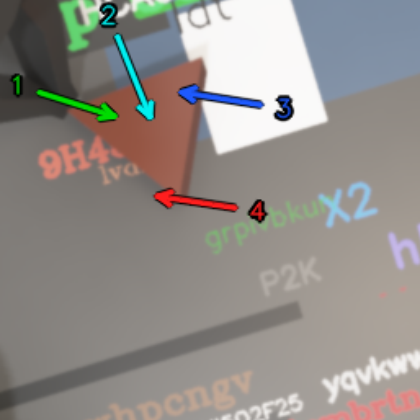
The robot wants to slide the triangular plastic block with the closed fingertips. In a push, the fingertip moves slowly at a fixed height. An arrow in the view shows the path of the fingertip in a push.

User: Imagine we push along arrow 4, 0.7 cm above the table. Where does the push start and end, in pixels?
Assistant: From [234, 207] to [157, 196]

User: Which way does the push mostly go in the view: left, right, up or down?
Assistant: left

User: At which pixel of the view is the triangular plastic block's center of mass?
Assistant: [154, 128]

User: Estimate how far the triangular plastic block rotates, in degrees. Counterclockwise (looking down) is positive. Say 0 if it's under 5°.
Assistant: -31
